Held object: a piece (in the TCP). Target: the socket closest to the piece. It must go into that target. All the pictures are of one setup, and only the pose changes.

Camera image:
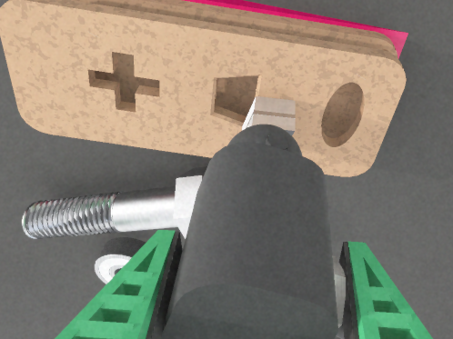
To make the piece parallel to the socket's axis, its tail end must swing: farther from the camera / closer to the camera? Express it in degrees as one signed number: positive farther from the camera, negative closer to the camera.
0
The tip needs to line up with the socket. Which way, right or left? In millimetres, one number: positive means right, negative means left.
-9.9
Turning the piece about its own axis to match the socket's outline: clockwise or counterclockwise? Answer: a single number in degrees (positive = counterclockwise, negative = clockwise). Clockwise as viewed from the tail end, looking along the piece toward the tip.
12
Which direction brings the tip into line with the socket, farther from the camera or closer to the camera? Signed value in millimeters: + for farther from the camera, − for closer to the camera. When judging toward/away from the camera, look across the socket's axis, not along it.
-3.9
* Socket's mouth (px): (234, 100)

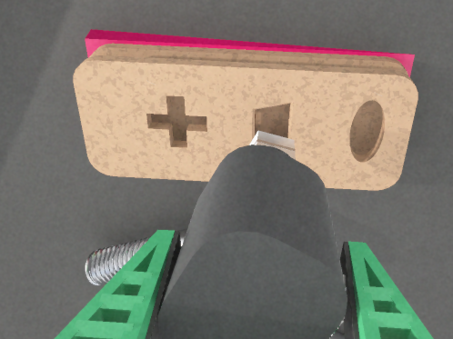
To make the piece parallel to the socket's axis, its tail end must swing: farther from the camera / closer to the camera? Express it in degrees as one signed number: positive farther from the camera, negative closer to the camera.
10
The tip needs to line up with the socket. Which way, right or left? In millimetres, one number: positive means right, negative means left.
1.8
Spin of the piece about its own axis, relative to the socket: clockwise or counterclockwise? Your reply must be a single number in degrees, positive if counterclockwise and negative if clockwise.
-28
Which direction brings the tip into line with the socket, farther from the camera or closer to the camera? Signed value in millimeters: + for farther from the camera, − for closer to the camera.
-1.6
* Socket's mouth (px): (271, 127)

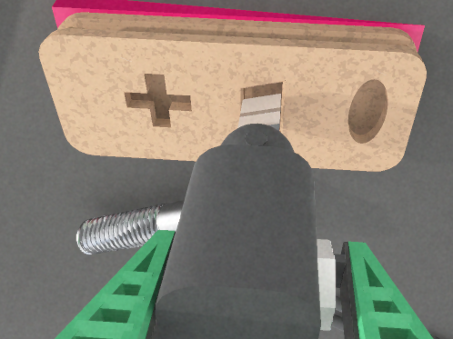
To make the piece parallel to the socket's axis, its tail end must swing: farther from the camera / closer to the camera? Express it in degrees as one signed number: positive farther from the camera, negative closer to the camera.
0
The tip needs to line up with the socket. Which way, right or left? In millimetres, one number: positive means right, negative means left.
0.0
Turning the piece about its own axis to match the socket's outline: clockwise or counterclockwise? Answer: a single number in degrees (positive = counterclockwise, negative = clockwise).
0
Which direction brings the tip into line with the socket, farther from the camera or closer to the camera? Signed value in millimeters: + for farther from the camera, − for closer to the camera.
0.0
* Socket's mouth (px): (262, 107)

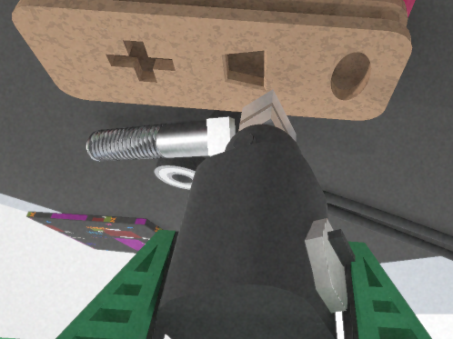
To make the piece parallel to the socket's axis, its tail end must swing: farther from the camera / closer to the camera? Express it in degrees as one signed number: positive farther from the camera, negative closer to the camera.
21
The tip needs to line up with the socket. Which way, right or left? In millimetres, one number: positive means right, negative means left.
-8.4
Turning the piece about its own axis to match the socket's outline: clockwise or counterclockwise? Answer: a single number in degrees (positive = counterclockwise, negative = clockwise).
-26
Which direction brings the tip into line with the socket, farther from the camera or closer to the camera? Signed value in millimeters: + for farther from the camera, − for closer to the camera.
-4.5
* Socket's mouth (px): (244, 70)

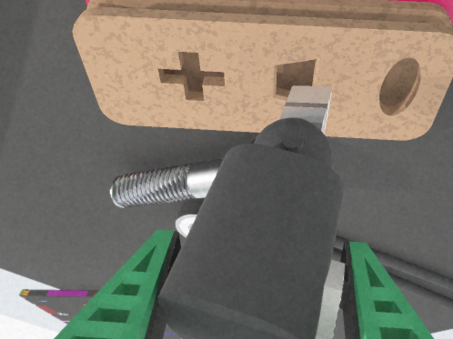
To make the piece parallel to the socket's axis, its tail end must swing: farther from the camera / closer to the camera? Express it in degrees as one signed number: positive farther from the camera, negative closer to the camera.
1
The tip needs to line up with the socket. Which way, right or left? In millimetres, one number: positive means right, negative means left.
-4.4
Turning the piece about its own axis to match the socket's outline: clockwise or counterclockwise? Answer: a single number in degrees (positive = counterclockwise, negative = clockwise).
0
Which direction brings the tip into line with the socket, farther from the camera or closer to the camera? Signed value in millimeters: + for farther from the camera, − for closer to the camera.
2.5
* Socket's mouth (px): (295, 83)
